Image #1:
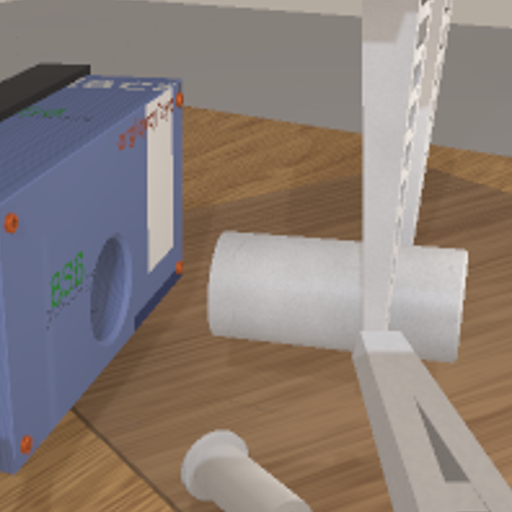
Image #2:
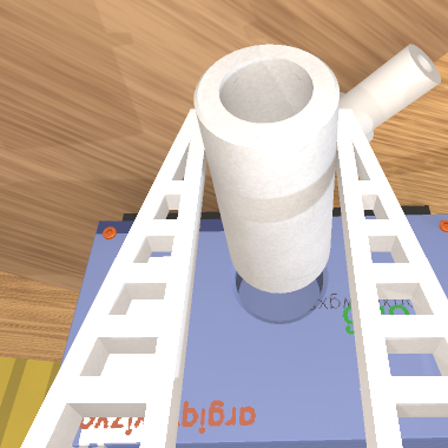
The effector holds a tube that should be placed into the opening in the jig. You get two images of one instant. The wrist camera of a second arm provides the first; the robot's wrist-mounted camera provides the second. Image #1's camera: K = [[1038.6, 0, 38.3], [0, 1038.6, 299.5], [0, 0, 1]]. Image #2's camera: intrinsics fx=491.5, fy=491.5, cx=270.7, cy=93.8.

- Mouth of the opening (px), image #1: x=112, y=290
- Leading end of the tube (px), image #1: x=220, y=283
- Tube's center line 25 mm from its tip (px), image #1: x=313, y=292
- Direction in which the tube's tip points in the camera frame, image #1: [-0.92, -0.10, 0.37]
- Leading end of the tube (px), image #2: x=279, y=243
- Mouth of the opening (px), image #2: x=279, y=273
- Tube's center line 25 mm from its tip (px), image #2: x=275, y=193
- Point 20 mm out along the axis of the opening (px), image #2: x=279, y=244
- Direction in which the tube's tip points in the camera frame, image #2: [0.06, 0.71, 0.70]
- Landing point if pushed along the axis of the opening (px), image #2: x=279, y=291
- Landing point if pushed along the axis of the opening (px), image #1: x=111, y=270
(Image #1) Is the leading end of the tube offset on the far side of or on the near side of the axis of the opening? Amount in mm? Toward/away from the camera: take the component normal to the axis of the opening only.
Near side, 2.5 mm
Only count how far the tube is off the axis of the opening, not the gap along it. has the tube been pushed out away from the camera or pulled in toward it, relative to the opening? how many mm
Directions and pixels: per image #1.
pulled in toward the camera, 2.5 mm
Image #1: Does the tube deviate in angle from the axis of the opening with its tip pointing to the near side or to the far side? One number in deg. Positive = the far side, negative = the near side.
-2.1
